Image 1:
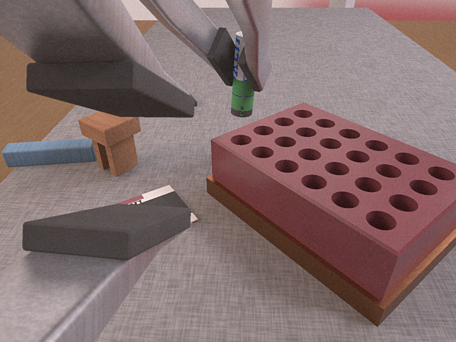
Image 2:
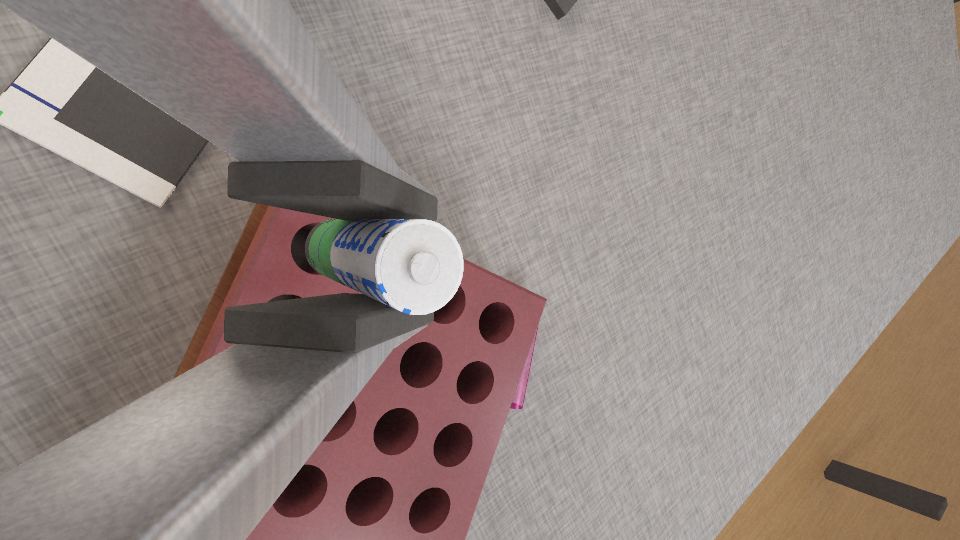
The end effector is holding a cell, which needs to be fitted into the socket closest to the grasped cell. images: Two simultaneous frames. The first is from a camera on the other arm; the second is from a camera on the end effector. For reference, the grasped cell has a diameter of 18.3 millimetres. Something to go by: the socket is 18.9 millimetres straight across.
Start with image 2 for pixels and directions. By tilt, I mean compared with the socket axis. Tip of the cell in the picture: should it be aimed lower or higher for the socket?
lower
